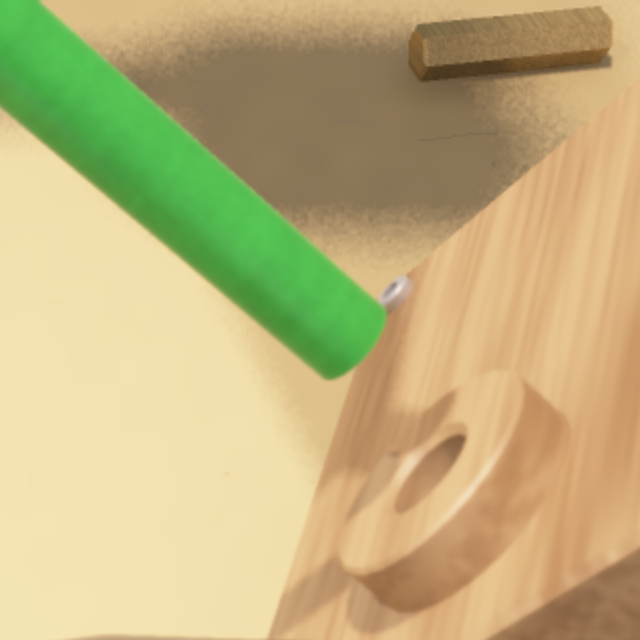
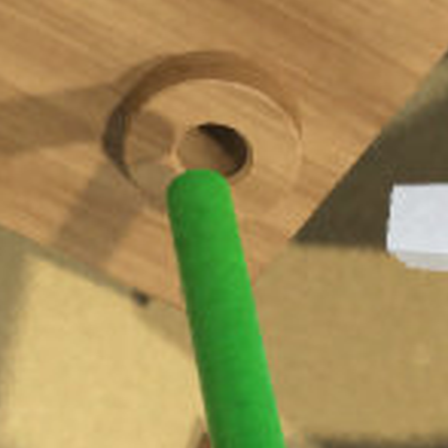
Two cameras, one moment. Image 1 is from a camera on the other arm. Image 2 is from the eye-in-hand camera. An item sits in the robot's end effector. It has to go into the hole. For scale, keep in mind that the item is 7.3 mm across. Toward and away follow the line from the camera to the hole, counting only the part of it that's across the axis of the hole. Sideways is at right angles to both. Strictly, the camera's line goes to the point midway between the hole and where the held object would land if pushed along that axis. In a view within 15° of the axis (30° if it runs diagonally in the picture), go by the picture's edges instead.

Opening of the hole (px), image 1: (424, 469)
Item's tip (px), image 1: (351, 342)
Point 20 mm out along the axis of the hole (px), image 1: (241, 312)
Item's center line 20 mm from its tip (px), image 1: (167, 182)
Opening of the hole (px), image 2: (212, 156)
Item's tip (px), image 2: (197, 195)
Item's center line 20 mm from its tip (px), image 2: (223, 320)
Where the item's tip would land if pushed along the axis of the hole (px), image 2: (201, 129)
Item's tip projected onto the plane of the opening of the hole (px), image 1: (452, 430)

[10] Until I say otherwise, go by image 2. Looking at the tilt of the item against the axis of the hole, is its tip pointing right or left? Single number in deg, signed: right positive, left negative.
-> -9.4

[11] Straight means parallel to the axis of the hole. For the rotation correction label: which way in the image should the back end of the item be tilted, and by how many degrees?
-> Left, 9.4°

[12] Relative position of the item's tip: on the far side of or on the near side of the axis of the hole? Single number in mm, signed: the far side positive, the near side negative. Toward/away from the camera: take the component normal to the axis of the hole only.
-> -3.7

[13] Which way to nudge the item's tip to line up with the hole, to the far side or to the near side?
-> Far side

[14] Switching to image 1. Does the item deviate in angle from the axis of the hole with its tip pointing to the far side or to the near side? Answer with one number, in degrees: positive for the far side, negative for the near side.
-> +9.4

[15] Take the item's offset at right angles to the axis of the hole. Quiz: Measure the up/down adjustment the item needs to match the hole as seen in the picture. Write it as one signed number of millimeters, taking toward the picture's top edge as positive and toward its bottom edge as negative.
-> -3.8 mm

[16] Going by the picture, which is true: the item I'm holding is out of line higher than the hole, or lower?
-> higher
